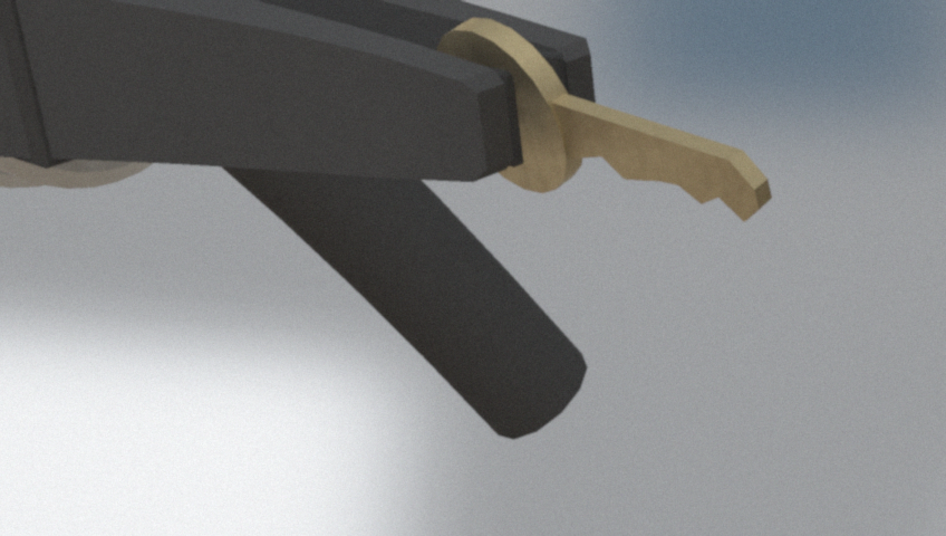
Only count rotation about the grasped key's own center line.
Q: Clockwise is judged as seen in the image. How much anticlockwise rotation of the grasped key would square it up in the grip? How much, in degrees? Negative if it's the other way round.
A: -16.5
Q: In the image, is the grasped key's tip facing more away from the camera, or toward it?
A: toward
